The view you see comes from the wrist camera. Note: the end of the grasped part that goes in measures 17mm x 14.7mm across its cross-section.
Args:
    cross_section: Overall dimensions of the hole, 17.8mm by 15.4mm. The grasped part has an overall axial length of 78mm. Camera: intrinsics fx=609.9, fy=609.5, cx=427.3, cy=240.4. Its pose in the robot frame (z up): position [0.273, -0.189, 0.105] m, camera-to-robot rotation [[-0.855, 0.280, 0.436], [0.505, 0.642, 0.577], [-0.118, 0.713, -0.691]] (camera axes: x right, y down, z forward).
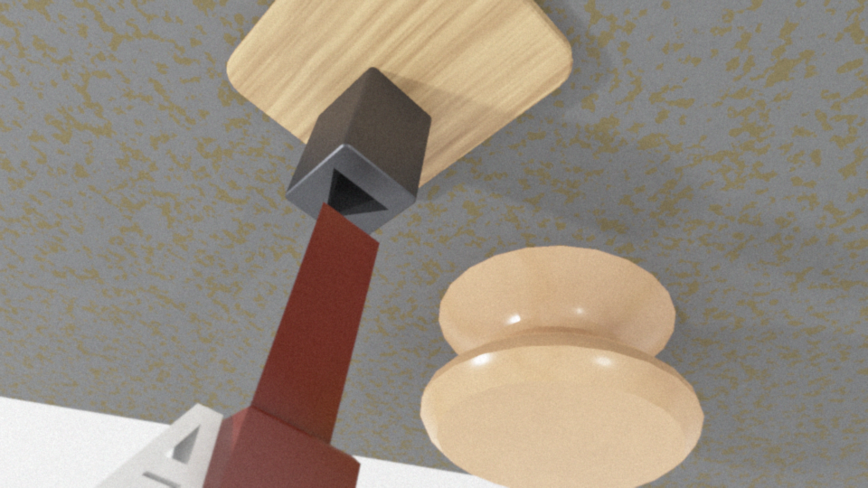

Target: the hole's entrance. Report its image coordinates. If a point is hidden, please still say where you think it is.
(349, 199)

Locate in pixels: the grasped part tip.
(339, 232)

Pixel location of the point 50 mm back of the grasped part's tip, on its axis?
(277, 428)

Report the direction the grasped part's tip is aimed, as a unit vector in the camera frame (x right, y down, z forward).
[0.12, -0.71, 0.69]

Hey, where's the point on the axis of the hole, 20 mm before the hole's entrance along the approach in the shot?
(330, 258)

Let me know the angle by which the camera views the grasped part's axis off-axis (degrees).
47°

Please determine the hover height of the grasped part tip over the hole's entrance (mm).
12 mm

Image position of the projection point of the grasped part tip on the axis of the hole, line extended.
(338, 232)

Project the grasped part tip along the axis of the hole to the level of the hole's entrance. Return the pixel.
(349, 199)

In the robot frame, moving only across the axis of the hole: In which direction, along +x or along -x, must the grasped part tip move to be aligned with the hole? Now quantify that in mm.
0 mm

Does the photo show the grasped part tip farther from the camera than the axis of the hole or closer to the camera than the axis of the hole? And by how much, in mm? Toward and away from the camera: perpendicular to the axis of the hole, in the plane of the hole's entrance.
0 mm

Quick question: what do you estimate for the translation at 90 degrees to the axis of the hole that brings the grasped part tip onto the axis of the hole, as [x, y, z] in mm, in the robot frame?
[0.1, 0.0, 0.0]

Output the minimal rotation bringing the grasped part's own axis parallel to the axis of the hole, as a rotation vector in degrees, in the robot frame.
[0, 0, 0]

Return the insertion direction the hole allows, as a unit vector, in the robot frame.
[0.00, 0.00, -1.00]

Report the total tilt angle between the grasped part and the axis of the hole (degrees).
0°
